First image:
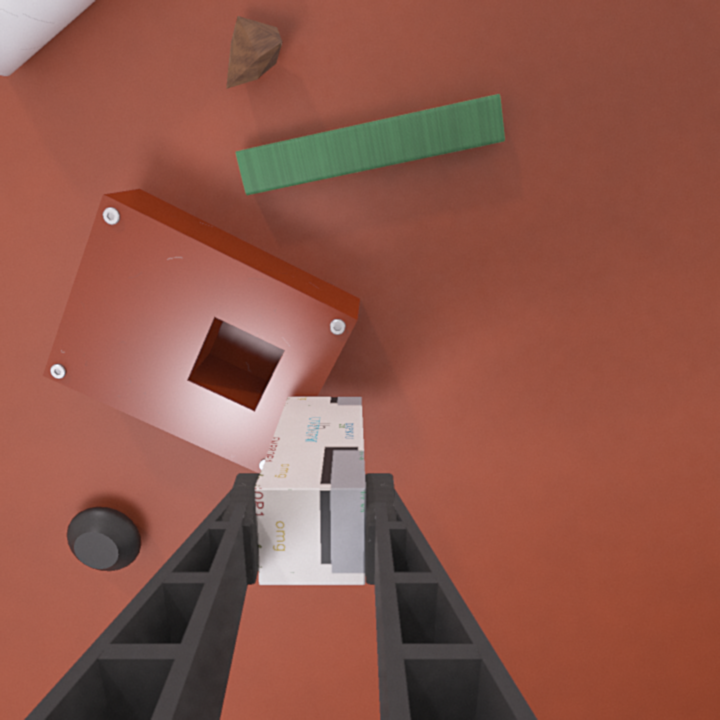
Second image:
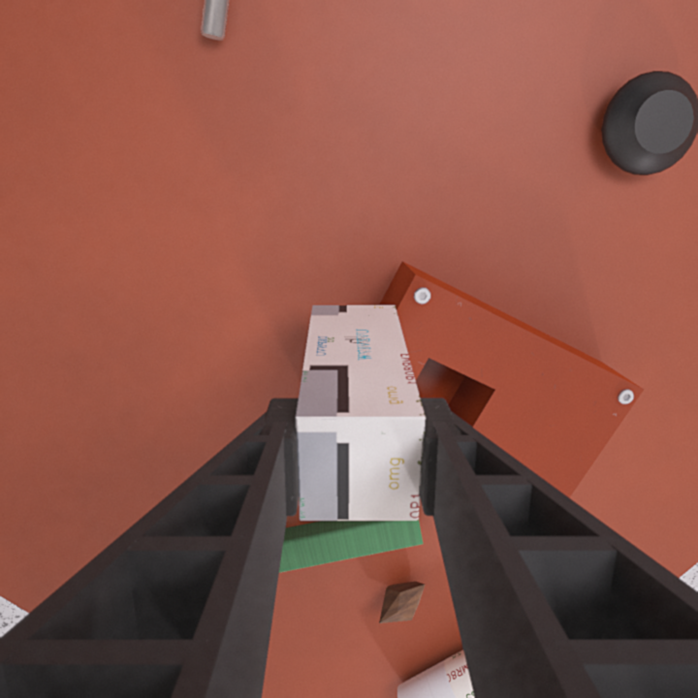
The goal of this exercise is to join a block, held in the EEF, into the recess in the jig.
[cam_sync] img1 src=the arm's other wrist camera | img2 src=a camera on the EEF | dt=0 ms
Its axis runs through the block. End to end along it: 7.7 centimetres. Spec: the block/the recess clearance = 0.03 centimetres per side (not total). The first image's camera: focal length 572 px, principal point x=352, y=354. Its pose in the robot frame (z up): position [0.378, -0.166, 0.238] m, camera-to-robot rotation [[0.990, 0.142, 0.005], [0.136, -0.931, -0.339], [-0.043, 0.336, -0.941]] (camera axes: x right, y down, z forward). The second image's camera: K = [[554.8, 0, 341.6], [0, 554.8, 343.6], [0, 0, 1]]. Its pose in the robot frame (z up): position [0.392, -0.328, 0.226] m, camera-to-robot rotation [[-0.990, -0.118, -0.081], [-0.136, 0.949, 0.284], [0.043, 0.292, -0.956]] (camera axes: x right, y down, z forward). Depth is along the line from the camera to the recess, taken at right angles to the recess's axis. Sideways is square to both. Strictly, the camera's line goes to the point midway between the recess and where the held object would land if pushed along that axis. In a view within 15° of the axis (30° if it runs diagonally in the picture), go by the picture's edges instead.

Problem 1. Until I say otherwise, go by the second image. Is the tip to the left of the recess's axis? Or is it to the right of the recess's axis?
left
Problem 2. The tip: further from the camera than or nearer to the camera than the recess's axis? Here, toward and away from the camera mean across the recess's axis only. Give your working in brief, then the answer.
The second image: tip at x=353, y=342, recess at x=443, y=406
The first image: tip at x=324, y=431, recess at x=235, y=365
Let g be the gap along the axis, d the offset away from the second image's camera, and s the offset to the right in the second image
s ≈ -21.8 mm
In the second image it looks -34.8 mm out along the axis: 0.45 g + 0.89 d + 0.1 s = -34.8
In the first image it looks 2.7 mm out along the axis: 0.42 g - 0.49 d + 0.76 s = 2.7
Solving: g = 2.0 mm, d = -37.6 mm
Answer: nearer
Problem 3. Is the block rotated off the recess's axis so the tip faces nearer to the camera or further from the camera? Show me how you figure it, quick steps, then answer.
Tip at x=353, y=342
50 mm back along its center line: x=356, y=412
If it were straight, that would be at x=364, y=395
The difference has a component of 13.3 px further from the camera
At about 3.35 px/mm, that's 13.3 / 3.35 = 4.0 mm
Its tail end leans asin(4.0 / 50) = 5° that way, so its tip points nearer to the camera
Answer: nearer
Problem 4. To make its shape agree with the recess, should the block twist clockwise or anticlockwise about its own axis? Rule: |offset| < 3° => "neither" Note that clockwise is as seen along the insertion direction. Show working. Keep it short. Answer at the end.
Across its tip, its midline runs from x=313, y=342 to x=393, y=342
Matched to the recess, that would run from x=317, y=326 to x=388, y=359
So it's rolled about 27° anticlockwise
Answer: clockwise
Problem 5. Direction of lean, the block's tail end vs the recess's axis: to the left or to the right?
left
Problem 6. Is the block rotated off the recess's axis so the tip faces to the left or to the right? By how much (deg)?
5° right
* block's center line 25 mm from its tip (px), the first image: x=321, y=457
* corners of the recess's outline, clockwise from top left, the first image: x=214, y=316, x=285, y=350, x=254, y=412, x=186, y=380
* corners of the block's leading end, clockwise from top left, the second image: x=312, y=304, x=394, y=304, x=391, y=378, x=314, y=378
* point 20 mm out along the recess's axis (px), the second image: x=455, y=429
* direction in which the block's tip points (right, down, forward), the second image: [0.00, -0.39, 0.92]
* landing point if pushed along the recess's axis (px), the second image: x=353, y=340
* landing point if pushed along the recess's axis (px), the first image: x=325, y=428
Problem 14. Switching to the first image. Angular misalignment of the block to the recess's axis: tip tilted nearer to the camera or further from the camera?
further
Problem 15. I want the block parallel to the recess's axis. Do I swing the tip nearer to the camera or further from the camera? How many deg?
6° nearer
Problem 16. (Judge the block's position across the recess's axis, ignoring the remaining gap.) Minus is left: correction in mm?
-42.0 mm
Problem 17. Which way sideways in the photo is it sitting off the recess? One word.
right
